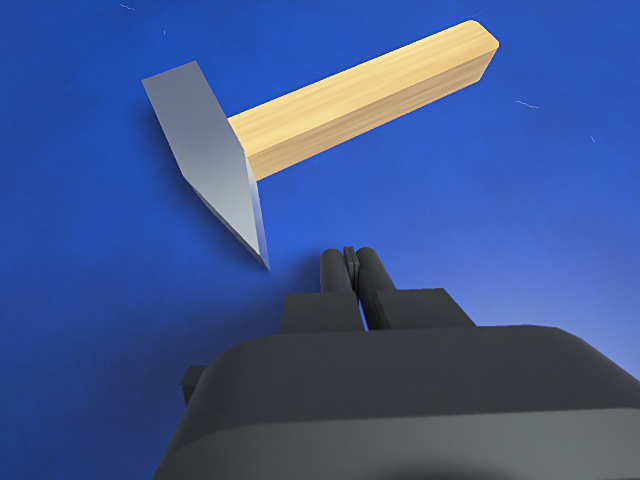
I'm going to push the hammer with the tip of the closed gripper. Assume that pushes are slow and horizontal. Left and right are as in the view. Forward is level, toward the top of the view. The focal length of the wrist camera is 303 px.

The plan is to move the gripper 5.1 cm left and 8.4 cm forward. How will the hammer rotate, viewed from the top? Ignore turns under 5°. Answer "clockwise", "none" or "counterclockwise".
counterclockwise
